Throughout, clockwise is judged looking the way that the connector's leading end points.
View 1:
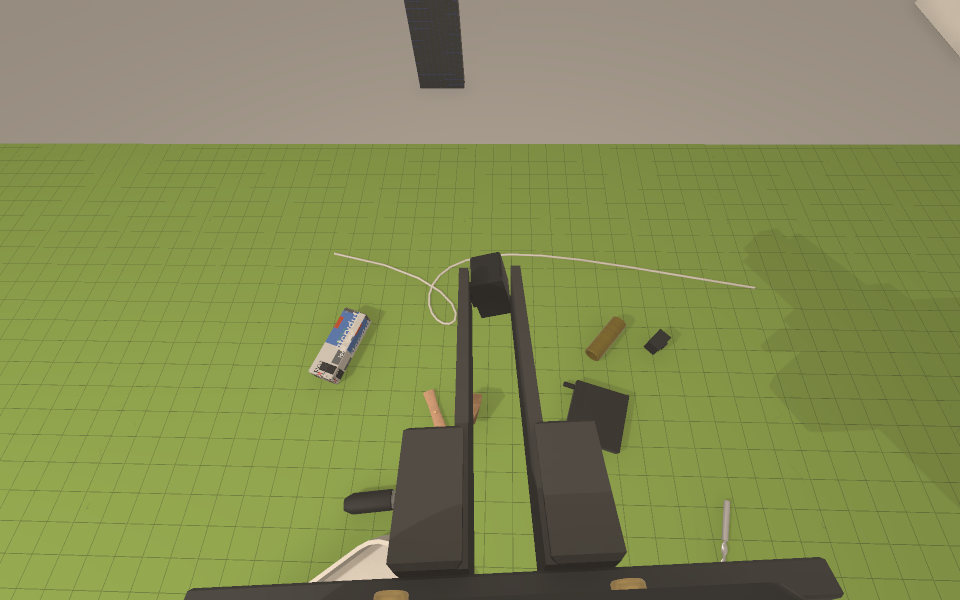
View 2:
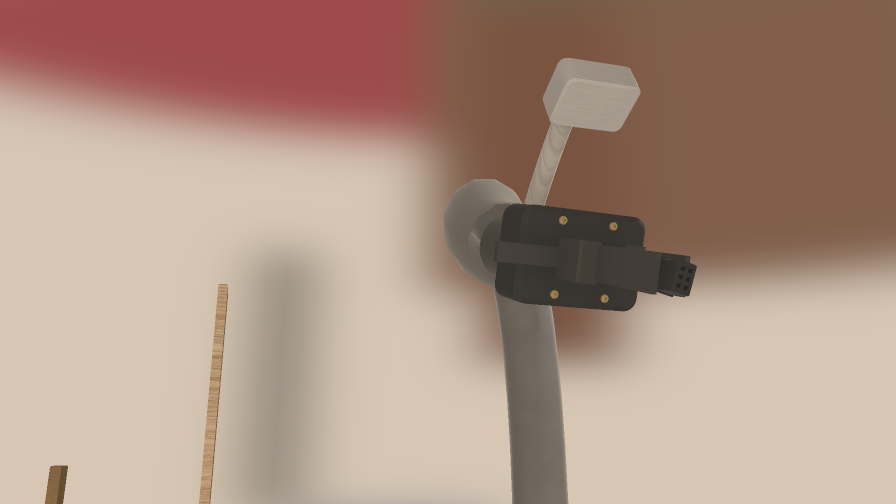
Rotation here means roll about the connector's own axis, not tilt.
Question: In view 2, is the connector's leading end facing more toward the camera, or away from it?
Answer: toward

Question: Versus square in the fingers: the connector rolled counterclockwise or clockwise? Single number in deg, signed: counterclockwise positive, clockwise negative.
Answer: 12.1
